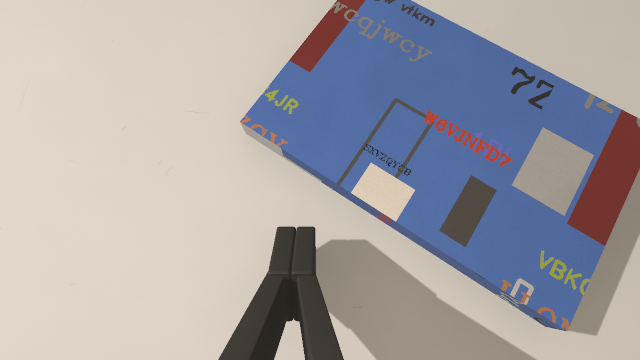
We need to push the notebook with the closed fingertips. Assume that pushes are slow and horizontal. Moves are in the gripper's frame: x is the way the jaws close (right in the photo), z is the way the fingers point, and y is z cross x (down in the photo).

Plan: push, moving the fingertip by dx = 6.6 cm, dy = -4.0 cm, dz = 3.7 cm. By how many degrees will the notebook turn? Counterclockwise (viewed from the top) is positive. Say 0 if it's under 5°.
0

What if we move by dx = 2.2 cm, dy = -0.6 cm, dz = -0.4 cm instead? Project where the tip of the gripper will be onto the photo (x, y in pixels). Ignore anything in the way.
[355, 241]

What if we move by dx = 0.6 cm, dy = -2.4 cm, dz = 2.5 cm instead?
[312, 164]
